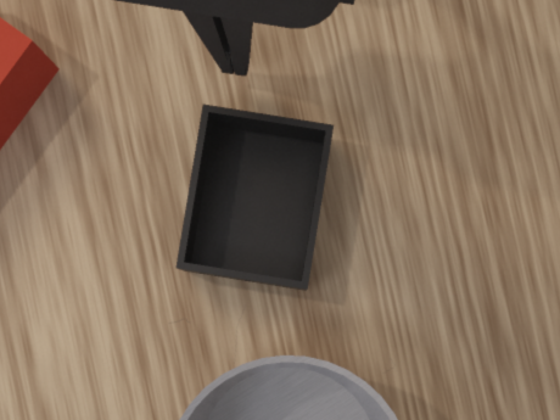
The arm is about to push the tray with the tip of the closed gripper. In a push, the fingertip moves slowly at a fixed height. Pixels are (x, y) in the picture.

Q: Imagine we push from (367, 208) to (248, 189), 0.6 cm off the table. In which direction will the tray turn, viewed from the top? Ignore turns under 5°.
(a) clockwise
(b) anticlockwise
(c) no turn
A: b
